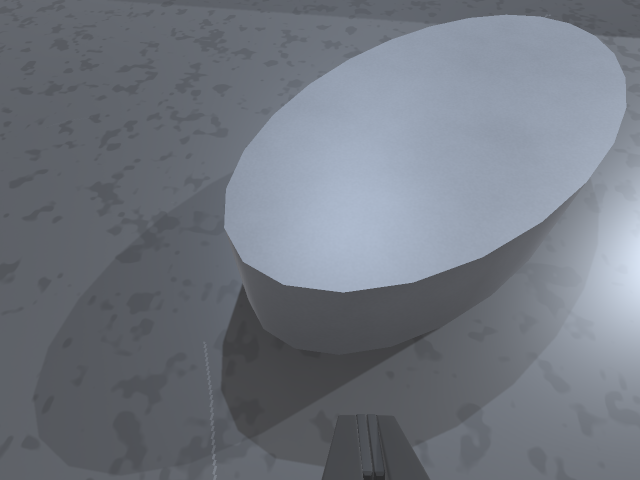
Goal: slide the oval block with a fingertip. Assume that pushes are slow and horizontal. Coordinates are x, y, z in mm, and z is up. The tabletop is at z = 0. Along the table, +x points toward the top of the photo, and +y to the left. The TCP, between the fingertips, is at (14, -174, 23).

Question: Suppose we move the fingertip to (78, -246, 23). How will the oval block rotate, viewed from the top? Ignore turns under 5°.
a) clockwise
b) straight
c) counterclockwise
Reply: b
